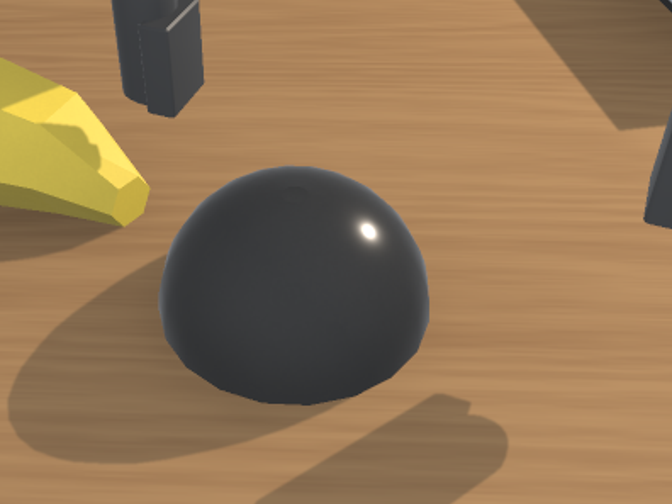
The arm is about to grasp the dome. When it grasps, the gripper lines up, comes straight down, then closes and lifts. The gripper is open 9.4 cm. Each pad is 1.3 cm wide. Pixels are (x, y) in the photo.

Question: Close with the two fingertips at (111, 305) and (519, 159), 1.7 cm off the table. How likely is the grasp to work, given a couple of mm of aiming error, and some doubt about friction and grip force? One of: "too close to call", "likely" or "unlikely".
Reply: too close to call
